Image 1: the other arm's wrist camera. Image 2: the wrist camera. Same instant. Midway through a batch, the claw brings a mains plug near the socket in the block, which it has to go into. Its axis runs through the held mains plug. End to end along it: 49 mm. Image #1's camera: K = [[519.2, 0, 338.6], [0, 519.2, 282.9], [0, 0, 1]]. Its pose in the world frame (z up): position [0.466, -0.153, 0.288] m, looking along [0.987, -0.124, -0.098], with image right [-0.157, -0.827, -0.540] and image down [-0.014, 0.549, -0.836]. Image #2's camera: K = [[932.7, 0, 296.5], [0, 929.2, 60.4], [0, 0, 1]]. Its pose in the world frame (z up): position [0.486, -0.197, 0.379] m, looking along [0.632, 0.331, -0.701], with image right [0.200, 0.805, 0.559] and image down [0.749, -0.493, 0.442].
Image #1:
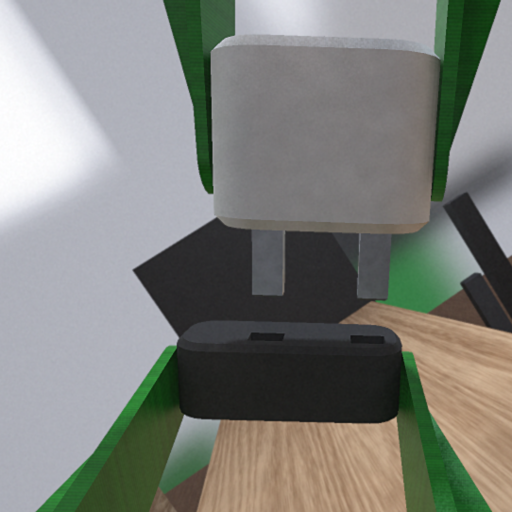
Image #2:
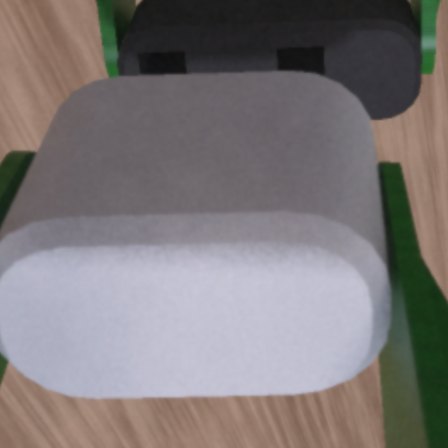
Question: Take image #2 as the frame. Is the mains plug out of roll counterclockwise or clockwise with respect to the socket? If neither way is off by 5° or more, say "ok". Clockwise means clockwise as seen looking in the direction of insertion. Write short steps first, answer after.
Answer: Across its tip, its midline runs from (130, 95) to (318, 89)
Matched to the socket, that would run from (130, 95) to (318, 89)
So it's rolled about 0°
Final answer: ok
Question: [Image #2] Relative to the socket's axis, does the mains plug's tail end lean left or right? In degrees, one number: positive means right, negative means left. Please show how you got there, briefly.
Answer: Tip at (223, 92)
30 mm back along its center line: (202, 213)
If it were straight, that would be at (204, 213)
The difference has a component of 1.5 px left
At about 8.26 px/mm, that's 1.5 / 8.26 = 0.2 mm
Its tail end leans asin(0.2 / 30) = 0° that way
Final answer: 0
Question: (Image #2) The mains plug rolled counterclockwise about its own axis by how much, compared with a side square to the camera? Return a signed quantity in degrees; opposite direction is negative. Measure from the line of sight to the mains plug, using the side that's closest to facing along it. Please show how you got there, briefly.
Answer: Across its tip, its midline runs from (130, 95) to (318, 89)
Square to the camera, that would run from (129, 76) to (316, 107)
So it's rolled about 13° counterclockwise
Final answer: 13
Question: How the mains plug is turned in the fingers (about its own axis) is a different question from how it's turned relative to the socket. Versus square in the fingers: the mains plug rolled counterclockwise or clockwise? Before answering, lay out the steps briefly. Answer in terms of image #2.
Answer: Across its tip, its midline runs from (130, 95) to (318, 89)
Square in the fingers, that would run from (129, 88) to (318, 95)
So it's rolled about 4° counterclockwise
Final answer: Counterclockwise
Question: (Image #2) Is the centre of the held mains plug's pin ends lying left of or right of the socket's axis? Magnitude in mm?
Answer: Left, 0.6 mm
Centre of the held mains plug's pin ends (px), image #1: (320, 296)
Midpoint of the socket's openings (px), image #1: (317, 338)
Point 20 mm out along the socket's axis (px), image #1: (318, 246)
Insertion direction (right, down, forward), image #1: [-0.03, 0.97, 0.23]
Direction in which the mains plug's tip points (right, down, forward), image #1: [-0.03, 0.97, 0.23]
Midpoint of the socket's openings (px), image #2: (231, 64)
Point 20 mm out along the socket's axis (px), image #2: (221, 130)
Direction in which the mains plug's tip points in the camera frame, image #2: [0.01, -0.46, 0.89]
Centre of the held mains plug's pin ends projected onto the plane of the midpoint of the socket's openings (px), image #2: (228, 63)
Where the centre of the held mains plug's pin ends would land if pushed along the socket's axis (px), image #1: (319, 338)
